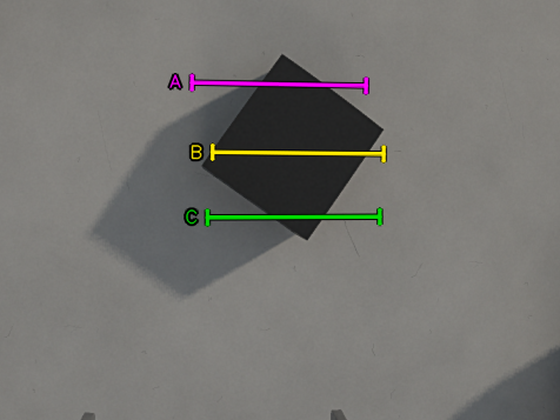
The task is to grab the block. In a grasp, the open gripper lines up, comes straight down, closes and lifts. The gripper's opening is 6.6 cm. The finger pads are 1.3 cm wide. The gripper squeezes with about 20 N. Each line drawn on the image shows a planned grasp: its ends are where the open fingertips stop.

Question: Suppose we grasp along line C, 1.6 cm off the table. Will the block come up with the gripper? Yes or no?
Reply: No
